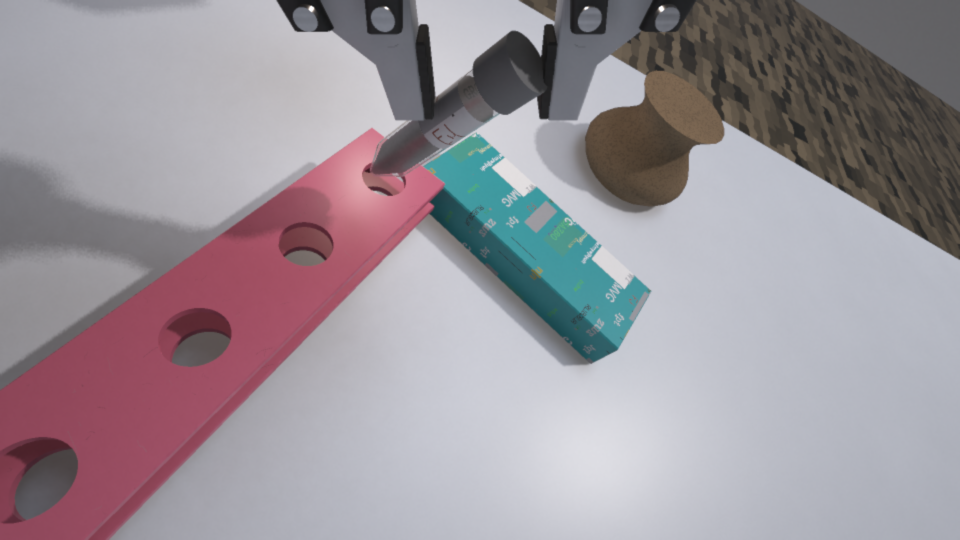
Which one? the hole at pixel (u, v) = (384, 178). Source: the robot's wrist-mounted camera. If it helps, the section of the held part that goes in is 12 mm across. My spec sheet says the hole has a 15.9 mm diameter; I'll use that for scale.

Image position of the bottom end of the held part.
x=374, y=171

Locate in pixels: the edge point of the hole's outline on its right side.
x=405, y=185

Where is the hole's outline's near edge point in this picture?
x=379, y=194

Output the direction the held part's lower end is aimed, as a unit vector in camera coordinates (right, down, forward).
[-0.71, 0.24, 0.66]

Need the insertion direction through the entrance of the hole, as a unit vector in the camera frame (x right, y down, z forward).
[-0.38, 0.47, 0.80]

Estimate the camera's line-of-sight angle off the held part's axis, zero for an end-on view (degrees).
42

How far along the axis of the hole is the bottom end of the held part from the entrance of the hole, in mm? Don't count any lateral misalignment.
18.1 mm

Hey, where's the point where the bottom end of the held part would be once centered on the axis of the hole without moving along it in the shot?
x=395, y=143

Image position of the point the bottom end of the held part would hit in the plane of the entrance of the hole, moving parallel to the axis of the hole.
x=364, y=205

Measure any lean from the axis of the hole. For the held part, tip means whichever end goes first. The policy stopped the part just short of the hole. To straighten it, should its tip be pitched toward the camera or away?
Its tip should be pitched toward the camera.

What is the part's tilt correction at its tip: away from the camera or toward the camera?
The tip needs 6° toward the camera.

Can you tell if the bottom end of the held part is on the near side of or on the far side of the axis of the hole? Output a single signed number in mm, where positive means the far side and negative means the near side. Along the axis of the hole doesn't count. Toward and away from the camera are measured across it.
-14.6

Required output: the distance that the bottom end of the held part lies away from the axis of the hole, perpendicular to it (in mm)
15.1
